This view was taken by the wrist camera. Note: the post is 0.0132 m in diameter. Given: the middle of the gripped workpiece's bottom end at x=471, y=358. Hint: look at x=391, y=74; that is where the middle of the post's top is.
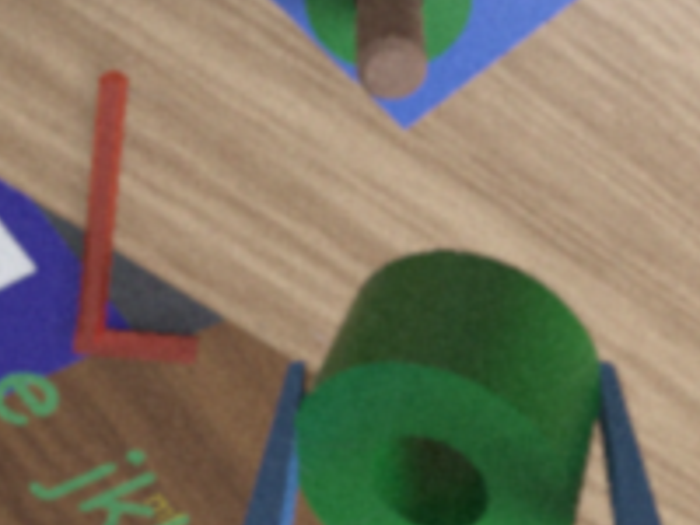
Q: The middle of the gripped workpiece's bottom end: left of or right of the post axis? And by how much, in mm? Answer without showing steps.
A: right, 9.1 mm
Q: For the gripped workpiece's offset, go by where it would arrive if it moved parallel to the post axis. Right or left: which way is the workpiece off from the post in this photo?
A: It's off to the right.
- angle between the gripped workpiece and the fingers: 16°
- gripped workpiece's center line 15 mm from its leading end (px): x=440, y=450
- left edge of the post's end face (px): x=364, y=76
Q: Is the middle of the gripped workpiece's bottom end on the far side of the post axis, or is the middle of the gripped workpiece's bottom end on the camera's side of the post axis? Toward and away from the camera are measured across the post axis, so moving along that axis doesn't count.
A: far side
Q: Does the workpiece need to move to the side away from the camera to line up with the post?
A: No
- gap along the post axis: 67.2 mm
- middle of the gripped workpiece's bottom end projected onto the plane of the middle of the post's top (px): x=442, y=80
